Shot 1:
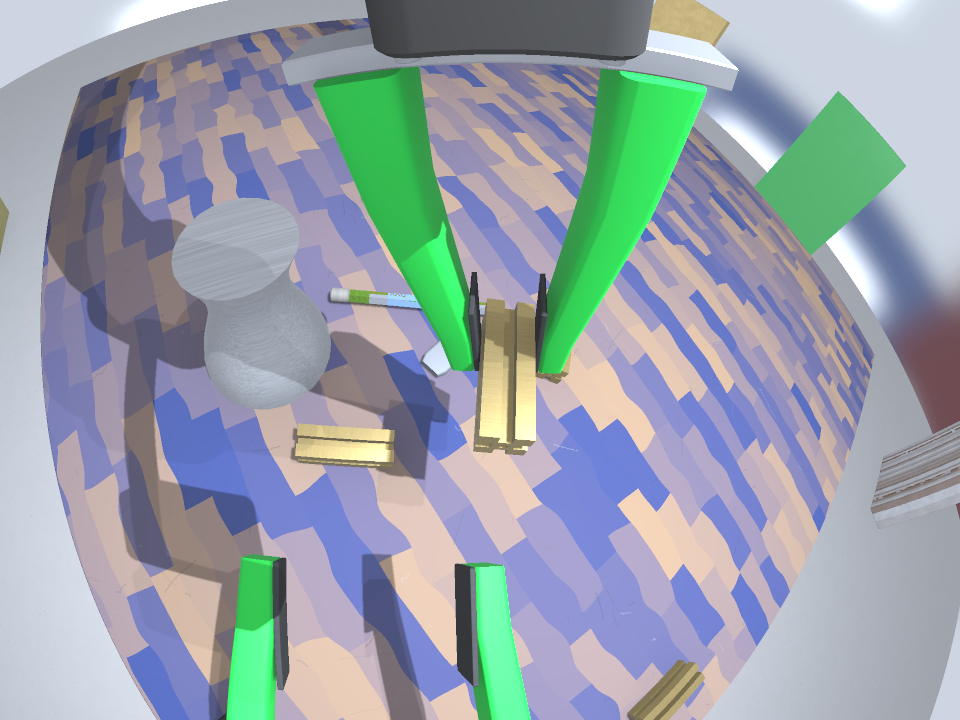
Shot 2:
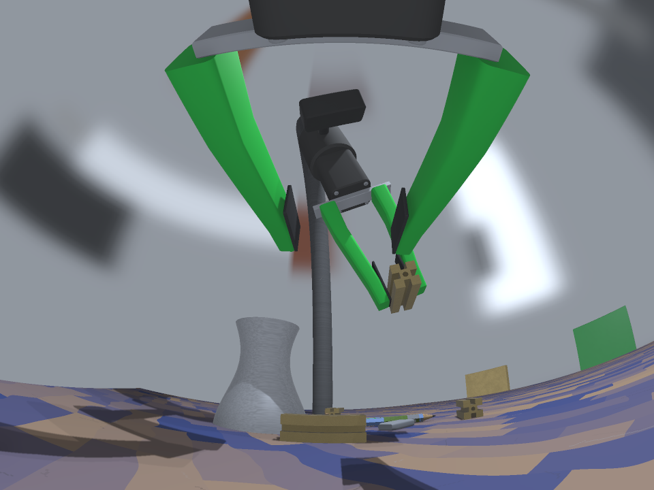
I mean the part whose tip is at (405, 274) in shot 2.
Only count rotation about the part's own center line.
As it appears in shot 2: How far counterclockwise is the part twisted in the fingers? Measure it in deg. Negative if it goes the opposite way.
-10

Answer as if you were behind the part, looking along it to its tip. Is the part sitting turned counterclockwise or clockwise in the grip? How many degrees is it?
Counterclockwise, 10°

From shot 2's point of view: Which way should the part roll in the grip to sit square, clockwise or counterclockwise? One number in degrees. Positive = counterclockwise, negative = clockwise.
10
